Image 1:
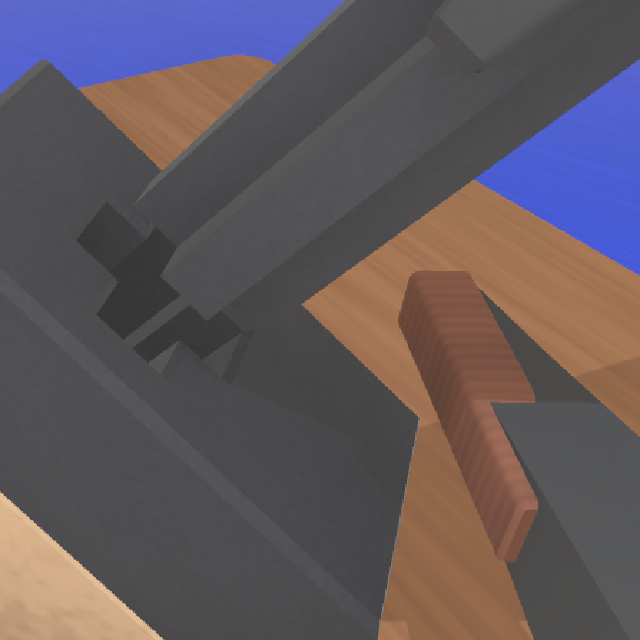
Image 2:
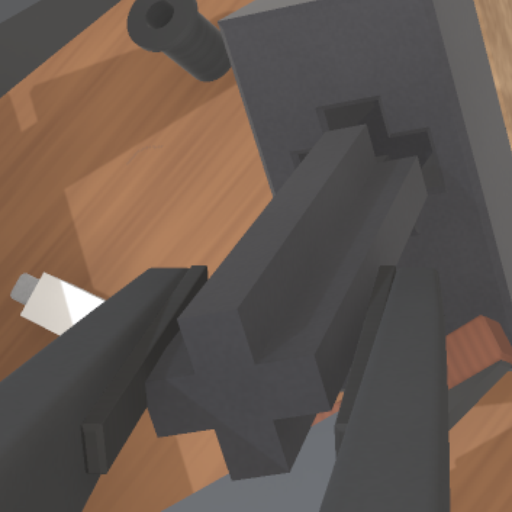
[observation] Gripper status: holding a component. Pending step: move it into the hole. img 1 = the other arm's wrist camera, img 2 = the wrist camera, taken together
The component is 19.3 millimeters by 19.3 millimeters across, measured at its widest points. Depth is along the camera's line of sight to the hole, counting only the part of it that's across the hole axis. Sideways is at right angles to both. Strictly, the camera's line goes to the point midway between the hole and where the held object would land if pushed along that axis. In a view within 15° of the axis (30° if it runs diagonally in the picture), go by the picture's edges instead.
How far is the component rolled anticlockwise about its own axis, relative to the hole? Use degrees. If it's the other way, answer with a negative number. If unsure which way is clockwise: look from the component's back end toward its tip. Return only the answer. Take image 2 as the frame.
-1
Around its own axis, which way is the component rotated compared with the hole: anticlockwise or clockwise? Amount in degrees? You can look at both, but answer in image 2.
1° clockwise
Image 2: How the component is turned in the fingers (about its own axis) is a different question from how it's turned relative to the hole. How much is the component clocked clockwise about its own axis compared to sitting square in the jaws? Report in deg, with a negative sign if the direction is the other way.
-13
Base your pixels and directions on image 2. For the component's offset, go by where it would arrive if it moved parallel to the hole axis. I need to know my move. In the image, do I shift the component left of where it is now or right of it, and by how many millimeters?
Left of it, 0.9 mm
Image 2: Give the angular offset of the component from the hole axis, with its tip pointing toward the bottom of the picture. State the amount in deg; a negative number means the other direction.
1
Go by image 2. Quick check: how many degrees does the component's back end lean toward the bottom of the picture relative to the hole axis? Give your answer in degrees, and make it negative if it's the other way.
-1
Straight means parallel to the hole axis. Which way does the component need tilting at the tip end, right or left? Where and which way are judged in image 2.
Right
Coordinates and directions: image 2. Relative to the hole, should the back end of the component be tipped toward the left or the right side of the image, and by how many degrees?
Toward the left side, 5 degrees
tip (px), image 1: (206, 254)
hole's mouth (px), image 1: (167, 284)
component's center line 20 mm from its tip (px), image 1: (347, 138)
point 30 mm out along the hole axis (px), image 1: (373, 120)
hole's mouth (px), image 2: (367, 171)
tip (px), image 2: (362, 186)
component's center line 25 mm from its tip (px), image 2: (321, 253)
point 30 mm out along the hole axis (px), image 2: (301, 251)
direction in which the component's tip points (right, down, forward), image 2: [0.09, -0.31, 0.95]
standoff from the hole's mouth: 5.9 mm
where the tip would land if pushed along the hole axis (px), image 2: (373, 172)
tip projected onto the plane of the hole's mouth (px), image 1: (172, 282)
